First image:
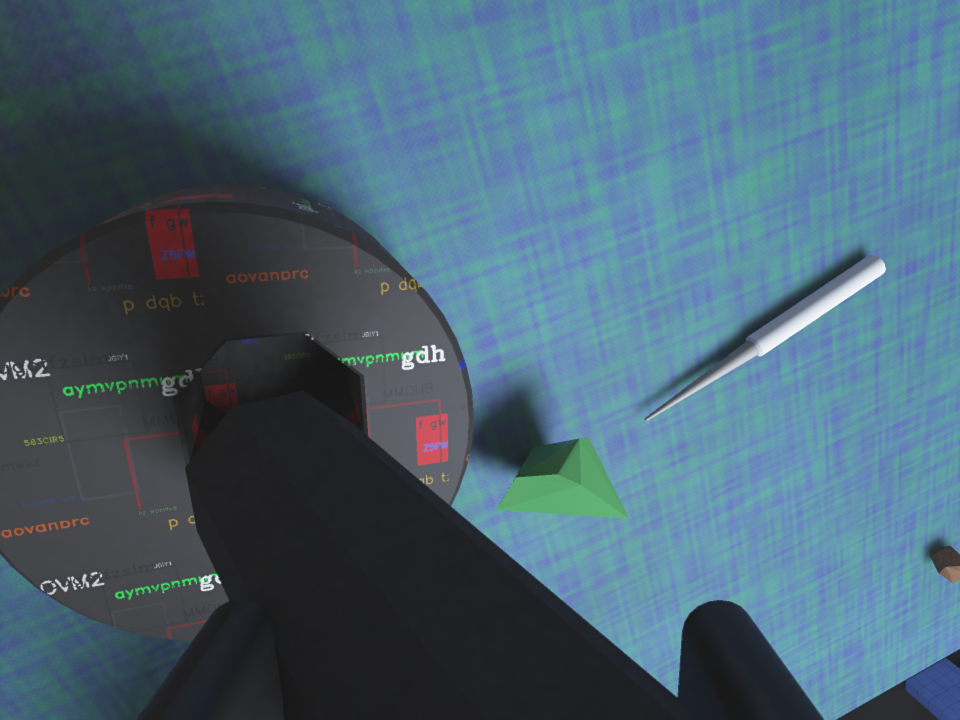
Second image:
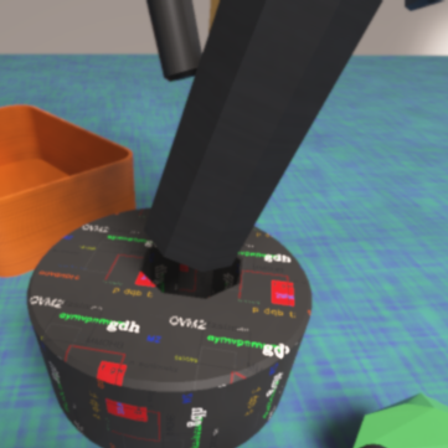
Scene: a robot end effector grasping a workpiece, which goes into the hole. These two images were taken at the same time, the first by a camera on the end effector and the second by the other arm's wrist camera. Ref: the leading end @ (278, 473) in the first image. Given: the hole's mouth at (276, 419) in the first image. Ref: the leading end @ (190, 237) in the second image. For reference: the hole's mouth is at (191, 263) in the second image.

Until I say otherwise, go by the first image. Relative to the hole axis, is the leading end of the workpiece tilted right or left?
left
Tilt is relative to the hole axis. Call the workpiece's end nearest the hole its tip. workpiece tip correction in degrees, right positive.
17.7
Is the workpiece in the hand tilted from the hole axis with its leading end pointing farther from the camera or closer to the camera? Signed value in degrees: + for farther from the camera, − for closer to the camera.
+2.1
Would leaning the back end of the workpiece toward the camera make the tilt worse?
Yes
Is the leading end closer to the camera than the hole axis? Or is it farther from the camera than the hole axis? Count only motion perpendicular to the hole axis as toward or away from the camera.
farther
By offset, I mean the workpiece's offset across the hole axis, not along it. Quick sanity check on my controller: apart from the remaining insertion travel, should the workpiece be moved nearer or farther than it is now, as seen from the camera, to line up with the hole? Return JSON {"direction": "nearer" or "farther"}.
{"direction": "nearer"}
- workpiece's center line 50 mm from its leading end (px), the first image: (386, 611)
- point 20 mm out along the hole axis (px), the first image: (277, 460)
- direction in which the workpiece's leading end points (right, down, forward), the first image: [-0.58, -0.28, 0.77]
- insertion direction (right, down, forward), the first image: [-0.30, -0.33, 0.89]
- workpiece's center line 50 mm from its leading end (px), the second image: (250, 104)
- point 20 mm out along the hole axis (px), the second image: (194, 221)
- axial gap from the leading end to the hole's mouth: 16.0 mm
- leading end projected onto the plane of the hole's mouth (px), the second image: (189, 271)
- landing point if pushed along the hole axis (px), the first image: (277, 440)
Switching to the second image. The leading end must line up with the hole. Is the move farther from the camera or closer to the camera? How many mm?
farther, 5.2 mm
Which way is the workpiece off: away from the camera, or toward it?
toward
